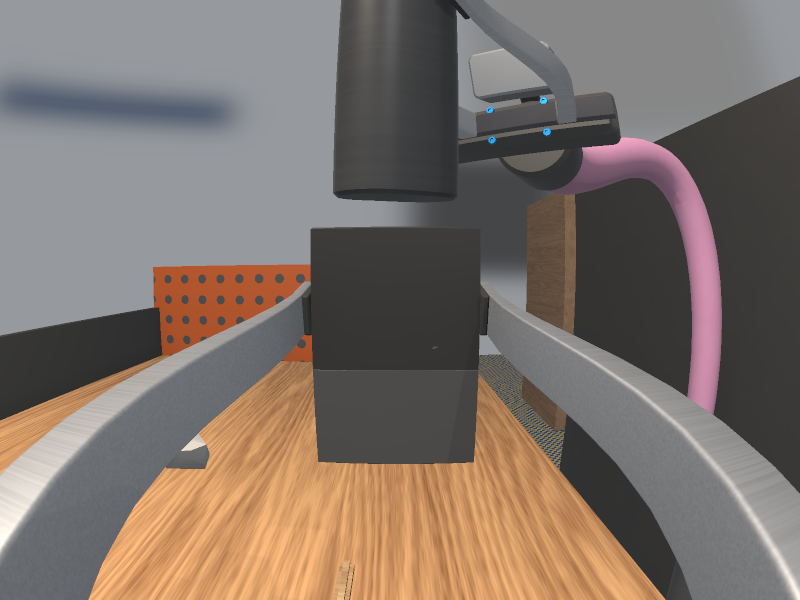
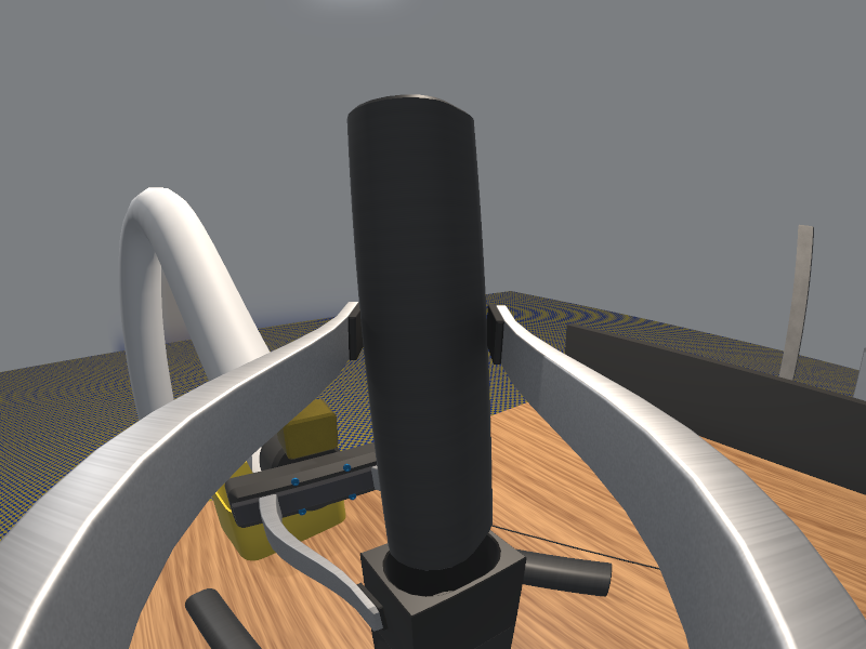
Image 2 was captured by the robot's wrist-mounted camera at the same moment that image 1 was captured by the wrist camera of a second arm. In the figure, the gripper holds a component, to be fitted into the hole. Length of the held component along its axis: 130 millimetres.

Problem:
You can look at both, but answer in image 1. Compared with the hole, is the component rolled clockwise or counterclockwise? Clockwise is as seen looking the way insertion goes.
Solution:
Counterclockwise

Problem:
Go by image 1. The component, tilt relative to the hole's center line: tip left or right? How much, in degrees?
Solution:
Left, 1°

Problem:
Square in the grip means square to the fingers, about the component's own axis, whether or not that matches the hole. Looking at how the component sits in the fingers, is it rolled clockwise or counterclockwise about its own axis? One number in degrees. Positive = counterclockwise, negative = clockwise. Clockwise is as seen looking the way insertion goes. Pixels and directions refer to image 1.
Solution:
-30

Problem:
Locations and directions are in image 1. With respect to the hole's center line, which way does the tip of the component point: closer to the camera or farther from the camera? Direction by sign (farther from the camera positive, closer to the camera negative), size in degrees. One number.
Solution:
5

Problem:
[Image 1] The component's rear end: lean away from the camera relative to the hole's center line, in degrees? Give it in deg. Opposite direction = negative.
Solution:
-5

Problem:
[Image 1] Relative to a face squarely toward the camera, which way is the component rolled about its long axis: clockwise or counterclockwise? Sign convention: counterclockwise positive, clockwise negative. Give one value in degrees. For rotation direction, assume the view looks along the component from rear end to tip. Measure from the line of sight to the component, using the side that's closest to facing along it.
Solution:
26

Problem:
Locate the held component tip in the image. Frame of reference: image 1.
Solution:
[396, 198]

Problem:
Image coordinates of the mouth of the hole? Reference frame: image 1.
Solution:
[396, 232]

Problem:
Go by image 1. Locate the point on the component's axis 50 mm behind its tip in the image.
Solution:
[398, 52]

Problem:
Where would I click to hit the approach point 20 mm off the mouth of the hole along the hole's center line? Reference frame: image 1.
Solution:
[396, 170]

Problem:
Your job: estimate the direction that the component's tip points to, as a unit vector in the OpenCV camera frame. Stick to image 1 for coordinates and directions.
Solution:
[-0.01, 0.99, 0.16]

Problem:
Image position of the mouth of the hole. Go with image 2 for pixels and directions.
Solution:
[442, 557]

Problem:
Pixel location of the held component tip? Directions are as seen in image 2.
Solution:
[442, 534]

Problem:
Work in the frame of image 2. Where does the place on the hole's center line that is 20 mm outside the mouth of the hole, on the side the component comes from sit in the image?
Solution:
[443, 513]

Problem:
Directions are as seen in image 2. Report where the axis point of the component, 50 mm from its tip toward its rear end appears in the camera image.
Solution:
[431, 395]

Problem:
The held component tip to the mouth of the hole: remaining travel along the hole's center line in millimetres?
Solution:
10.8 mm

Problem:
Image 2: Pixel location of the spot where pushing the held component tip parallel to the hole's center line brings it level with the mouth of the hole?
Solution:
[442, 557]

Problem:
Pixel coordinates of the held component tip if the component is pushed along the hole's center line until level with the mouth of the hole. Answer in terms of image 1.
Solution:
[396, 232]
